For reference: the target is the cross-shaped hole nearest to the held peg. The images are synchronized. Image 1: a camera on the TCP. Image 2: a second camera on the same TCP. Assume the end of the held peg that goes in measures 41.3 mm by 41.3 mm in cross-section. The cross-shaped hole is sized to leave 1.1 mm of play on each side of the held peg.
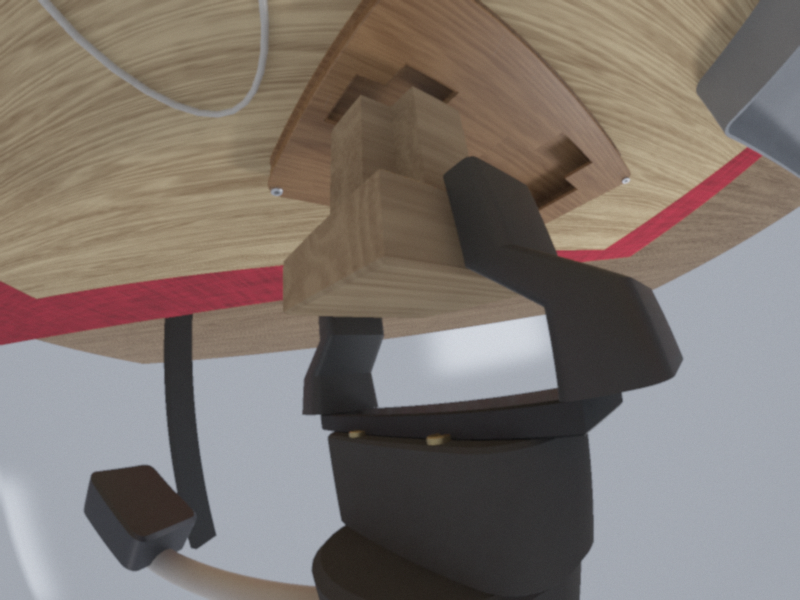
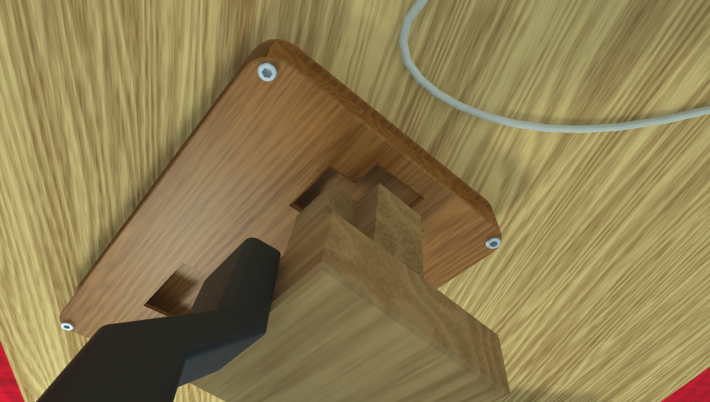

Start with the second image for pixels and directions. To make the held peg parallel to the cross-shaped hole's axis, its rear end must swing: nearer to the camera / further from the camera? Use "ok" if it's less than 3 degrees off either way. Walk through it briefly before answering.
Leading end at (359, 233)
50 mm back along its center line: (343, 353)
If it were straight, that would be at (360, 362)
The difference has a component of 7.7 px nearer to the camera
At about 2.09 px/mm, that's 7.7 / 2.09 = 3.7 mm
Its rear end leans asin(3.7 / 50) = 4° that way, so its leading end points further from the camera
Answer: Further
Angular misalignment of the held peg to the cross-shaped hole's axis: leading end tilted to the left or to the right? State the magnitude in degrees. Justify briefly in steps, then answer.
Leading end at (359, 233)
50 mm back along its center line: (343, 353)
If it were straight, that would be at (360, 362)
The difference has a component of 16.6 px to the left
At about 3.76 px/mm, that's 16.6 / 3.76 = 4.4 mm
Its rear end leans asin(4.4 / 50) = 5° that way, so its leading end points to the right
Answer: 5 degrees right
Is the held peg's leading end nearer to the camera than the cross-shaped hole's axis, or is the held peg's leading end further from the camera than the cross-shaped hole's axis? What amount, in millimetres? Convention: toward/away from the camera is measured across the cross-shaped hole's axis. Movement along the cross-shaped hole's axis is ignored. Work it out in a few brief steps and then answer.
The second image: leading end at (359, 233), cross-shaped hole at (357, 218)
The first image: leading end at (397, 132), cross-shaped hole at (394, 119)
Let g be the gap along the axis, d the offset away from the second image's camera, and s the offset to the right in the second image
s ≈ 0.5 mm
In the second image it looks 5.4 mm out along the axis: 0.66 g + 0.75 d = 5.4
In the first image it looks 0.2 mm across the axis (right is positive): 1.0 d + 0.03 s = 0.2
Solving: g = 8.0 mm, d = 0.2 mm
Answer: 0.2 mm further
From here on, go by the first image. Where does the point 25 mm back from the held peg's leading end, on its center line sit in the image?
(403, 192)
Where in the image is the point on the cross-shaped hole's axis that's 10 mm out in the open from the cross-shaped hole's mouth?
(397, 137)
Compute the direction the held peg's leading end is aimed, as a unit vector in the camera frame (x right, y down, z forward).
[-0.07, -0.98, 0.18]
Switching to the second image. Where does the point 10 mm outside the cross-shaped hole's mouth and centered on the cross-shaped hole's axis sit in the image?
(357, 237)
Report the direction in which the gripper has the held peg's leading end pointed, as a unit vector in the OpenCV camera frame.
[0.10, -0.57, 0.82]
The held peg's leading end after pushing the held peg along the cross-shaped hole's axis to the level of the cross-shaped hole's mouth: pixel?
(359, 218)
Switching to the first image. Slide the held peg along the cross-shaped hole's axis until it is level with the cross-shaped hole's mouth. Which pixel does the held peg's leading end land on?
(394, 118)
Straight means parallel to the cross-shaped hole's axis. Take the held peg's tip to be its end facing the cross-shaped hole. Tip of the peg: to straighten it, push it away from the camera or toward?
Away
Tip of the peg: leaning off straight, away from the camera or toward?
Toward
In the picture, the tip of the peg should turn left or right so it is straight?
left
